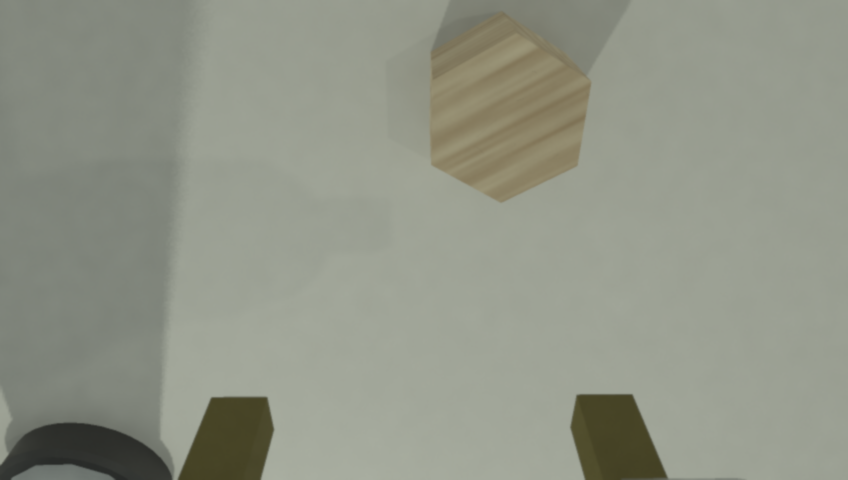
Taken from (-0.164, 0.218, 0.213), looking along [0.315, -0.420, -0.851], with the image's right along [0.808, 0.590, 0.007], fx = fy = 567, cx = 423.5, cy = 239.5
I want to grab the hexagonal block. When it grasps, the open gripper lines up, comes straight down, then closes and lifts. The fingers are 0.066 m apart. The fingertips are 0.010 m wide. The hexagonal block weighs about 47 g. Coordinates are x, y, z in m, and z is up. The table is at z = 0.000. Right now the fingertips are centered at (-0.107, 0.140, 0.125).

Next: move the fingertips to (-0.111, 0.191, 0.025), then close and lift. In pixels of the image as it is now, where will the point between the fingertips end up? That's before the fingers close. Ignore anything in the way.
(502, 77)

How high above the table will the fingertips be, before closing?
0.025 m

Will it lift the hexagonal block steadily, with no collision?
Yes.
